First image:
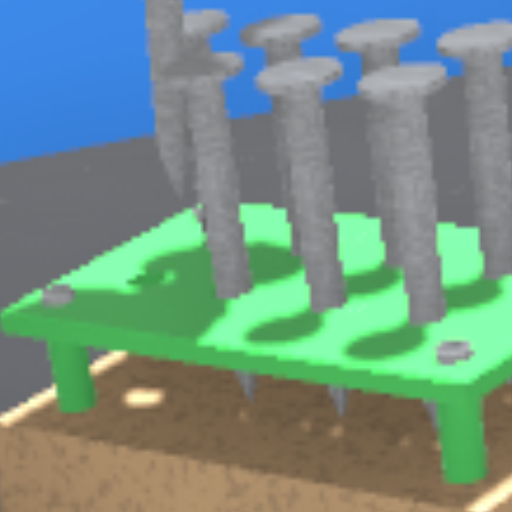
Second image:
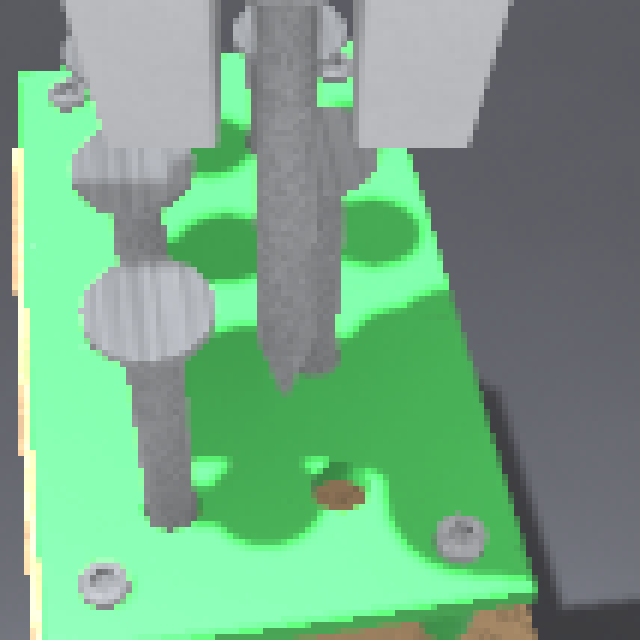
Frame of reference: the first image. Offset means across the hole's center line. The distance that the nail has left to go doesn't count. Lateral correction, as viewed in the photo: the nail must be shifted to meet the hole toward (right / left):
Left
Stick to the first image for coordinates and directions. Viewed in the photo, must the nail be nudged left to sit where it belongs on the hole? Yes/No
Yes
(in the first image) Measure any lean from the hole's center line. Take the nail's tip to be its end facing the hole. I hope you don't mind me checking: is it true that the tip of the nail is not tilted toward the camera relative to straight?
Yes
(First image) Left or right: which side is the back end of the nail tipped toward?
Right
